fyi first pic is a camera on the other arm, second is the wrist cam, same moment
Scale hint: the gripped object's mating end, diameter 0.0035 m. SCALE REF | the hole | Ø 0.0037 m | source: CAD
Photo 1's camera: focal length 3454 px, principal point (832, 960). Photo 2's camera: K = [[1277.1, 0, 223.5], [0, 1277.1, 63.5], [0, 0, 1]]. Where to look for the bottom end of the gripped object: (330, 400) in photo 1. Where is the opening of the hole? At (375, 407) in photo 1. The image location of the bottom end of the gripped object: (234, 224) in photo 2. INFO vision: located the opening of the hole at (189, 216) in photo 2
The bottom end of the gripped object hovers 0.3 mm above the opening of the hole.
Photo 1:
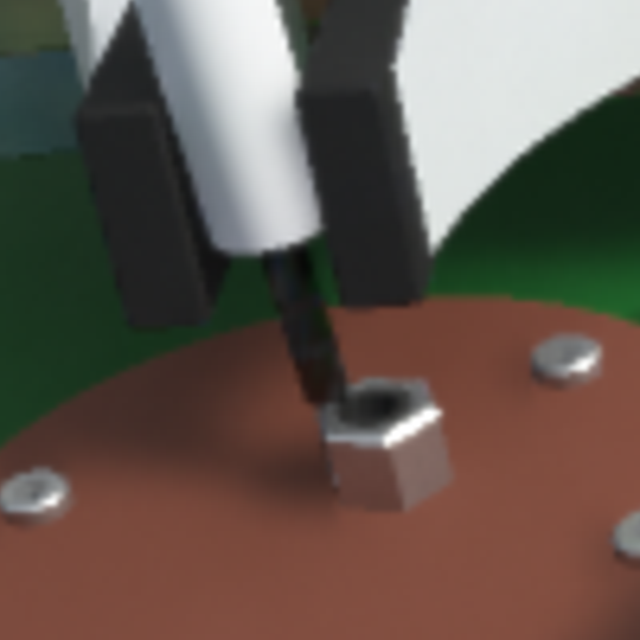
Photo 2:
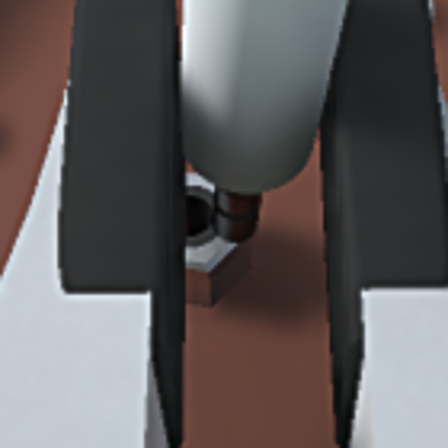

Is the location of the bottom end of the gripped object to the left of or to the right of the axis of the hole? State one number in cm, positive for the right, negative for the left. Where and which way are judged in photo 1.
-0.3

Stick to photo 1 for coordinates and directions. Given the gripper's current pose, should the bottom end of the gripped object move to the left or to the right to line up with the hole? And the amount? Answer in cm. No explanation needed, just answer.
right, 0.3 cm

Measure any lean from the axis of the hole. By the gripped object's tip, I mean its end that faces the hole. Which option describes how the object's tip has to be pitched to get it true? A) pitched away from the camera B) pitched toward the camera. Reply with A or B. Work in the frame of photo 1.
A

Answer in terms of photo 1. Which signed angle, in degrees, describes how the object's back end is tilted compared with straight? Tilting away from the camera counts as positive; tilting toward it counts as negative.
+6.0°

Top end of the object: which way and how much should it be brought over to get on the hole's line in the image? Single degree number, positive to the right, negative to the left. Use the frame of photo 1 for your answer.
3.3°

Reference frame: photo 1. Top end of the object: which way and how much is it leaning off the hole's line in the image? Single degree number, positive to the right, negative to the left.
-3.3°

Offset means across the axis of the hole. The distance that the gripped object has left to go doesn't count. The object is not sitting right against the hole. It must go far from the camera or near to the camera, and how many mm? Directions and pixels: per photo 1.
Near to the camera, by 2 mm.
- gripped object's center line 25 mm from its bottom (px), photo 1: (228, 76)
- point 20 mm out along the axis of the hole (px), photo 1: (316, 158)
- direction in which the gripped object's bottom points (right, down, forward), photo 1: [0.20, 0.80, 0.57]
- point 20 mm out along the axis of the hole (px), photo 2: (173, 53)
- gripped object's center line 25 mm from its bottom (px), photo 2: (259, 40)
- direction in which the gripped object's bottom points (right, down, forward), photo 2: [-0.05, 0.54, 0.84]
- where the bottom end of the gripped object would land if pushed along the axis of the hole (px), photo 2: (234, 226)
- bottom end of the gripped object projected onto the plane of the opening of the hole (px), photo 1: (330, 403)

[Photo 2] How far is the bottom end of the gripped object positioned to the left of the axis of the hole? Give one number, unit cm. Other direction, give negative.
-0.3

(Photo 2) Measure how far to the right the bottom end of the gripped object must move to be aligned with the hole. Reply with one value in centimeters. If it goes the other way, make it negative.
-0.3

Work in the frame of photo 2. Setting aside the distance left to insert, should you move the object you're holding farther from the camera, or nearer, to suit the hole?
Farther
